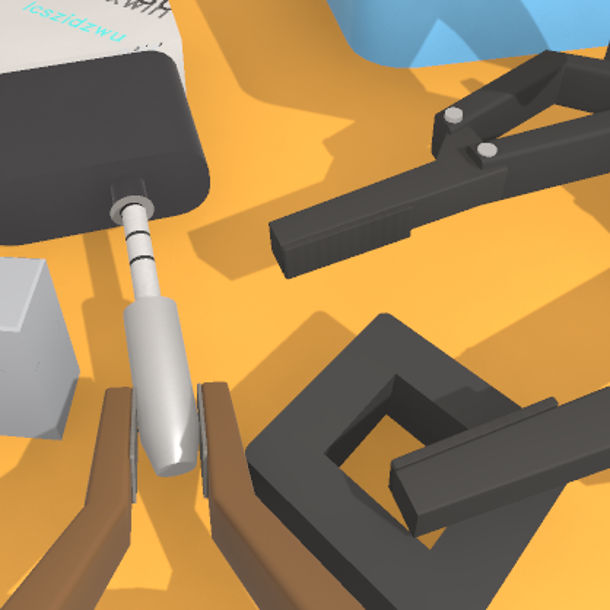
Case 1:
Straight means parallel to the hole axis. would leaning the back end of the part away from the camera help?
no
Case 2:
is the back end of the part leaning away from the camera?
yes
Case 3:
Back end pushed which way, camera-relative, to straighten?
Toward the camera.
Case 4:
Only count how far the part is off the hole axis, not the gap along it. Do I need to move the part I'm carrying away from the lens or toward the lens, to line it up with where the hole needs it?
I need to move it away from the lens.
